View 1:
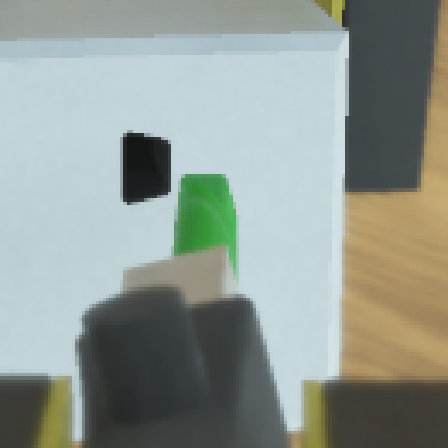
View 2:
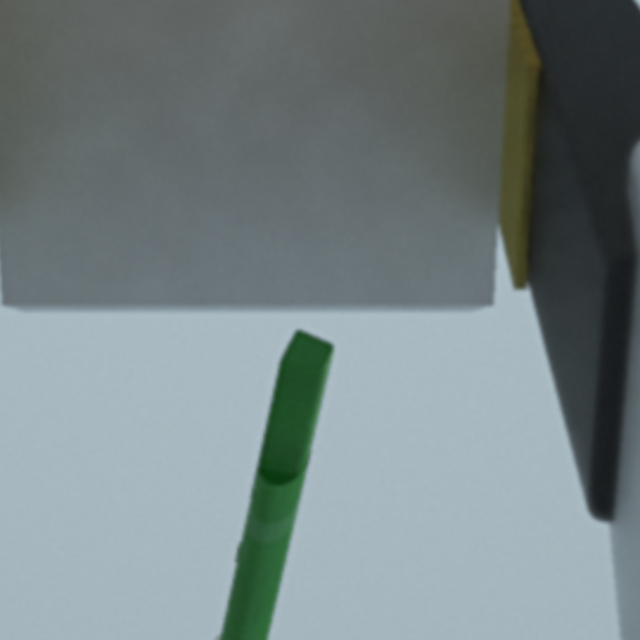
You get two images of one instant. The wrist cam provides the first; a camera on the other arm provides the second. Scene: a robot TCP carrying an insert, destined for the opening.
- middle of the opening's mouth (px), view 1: [146, 167]
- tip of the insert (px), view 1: [210, 203]
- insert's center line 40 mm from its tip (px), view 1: [196, 398]
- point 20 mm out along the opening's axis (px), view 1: [191, 243]
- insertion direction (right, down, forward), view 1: [-0.17, -0.38, 0.91]
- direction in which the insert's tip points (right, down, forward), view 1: [0.02, -0.39, 0.92]
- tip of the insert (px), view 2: [309, 350]
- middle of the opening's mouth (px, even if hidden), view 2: [262, 250]
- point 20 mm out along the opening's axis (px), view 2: [264, 492]
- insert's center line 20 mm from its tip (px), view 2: [258, 574]
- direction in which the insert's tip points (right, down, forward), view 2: [0.18, -0.91, -0.38]
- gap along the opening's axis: 0.0083 m
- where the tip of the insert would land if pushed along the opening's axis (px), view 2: [309, 246]
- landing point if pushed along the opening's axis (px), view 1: [190, 174]
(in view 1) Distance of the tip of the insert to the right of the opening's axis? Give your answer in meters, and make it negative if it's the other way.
0.0032
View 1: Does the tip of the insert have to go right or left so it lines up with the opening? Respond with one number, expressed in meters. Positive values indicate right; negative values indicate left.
-0.0032
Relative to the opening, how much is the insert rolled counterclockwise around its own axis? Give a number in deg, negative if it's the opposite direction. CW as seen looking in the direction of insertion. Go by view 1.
15
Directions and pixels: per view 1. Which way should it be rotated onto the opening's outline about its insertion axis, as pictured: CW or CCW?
CW
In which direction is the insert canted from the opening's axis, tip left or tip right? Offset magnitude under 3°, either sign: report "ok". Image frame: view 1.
right
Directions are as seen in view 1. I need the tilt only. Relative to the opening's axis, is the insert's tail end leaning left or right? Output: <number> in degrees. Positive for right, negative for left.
-11
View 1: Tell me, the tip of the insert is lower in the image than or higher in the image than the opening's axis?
lower
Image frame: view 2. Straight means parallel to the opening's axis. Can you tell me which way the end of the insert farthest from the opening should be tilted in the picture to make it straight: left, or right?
Right
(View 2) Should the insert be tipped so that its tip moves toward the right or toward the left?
Its tip should move toward the left.
